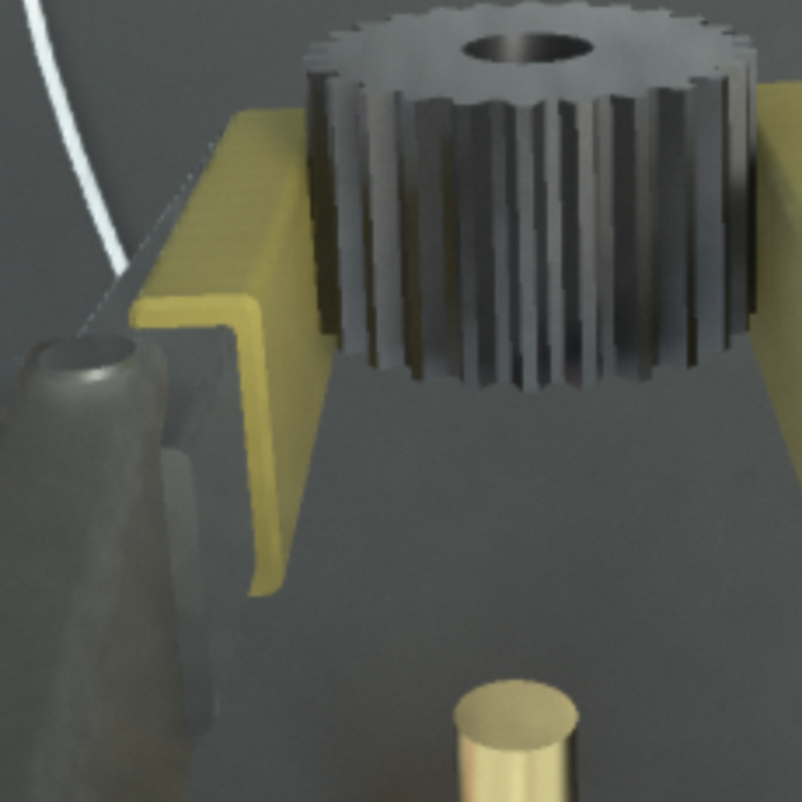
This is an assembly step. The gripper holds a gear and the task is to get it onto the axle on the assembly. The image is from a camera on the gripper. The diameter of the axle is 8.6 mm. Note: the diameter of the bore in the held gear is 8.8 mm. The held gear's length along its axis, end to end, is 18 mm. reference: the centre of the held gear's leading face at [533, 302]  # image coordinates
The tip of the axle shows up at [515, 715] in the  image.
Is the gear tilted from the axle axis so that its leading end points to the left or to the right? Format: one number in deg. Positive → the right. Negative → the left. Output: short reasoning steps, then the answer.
Leading end at [533, 302]
10 mm back along its center line: [530, 160]
If it were straight, that would be at [530, 160]
The difference has a component of 0.4 px to the left
At about 14.98 px/mm, that's 0.4 / 14.98 = 0.0 mm
Its tail end leans asin(0.0 / 10) = 0° that way
Answer: 0

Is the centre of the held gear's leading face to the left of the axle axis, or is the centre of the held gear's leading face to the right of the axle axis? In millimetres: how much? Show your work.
Leading end at [533, 302], axle at [515, 715]
Gap along the axis ≈ 30.0 mm
Pushed straight on, it lands at [541, 704]
Its miss has a component of 26.2 px to the right
Scale that way ≈ 14.21 px/mm
Offset = 26.2 / 14.21 = 1.8 mm
Answer: 1.8 mm right

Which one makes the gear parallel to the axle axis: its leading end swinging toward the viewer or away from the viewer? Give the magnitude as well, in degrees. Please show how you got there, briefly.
Leading end at [533, 302]
10 mm back along its center line: [530, 160]
If it were straight, that would be at [530, 160]
The difference has a component of 0.0 px away from the viewer
At about 4.32 px/mm, that's 0.0 / 4.32 = 0.0 mm
Its tail end leans asin(0.0 / 10) = 0° that way
Answer: 0°
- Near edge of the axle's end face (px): [515, 751]
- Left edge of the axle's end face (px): [454, 715]
